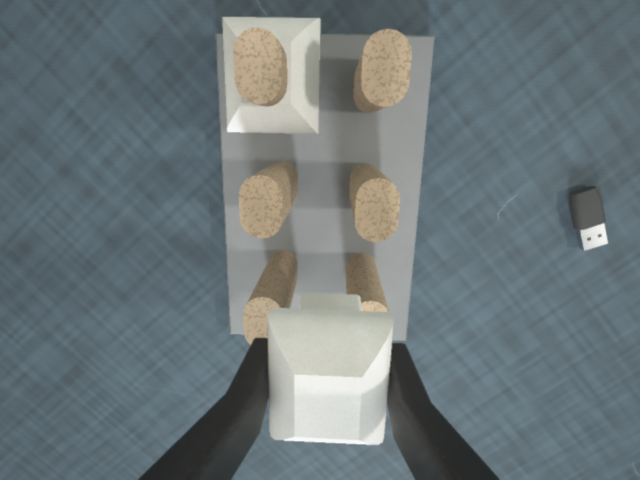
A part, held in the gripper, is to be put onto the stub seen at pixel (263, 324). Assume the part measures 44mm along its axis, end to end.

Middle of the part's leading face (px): [329, 328]
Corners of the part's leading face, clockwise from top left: [301, 292], [360, 294], [356, 363], [300, 361]
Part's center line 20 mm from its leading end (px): [328, 358]
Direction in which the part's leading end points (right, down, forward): [0.04, -0.28, 0.96]
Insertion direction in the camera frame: [0.04, -0.28, 0.96]
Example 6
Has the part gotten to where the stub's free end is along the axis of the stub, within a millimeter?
Yes
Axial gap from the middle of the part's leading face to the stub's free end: 0.06 cm
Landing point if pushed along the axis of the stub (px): [329, 328]
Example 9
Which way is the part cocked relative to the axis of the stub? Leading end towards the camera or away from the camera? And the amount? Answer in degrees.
0.0 deg
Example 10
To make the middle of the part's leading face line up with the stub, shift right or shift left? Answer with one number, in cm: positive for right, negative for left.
-2.53
